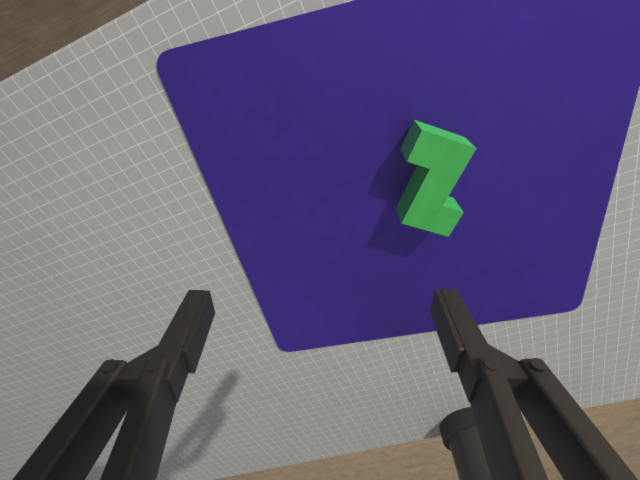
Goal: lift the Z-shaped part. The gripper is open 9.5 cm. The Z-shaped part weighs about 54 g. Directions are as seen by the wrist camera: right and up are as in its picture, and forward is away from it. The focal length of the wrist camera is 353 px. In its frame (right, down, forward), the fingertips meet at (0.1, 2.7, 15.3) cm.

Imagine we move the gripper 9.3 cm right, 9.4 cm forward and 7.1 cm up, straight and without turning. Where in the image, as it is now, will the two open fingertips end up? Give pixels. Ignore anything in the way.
(386, 176) and (522, 175)

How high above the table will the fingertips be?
3.0 cm

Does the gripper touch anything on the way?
No
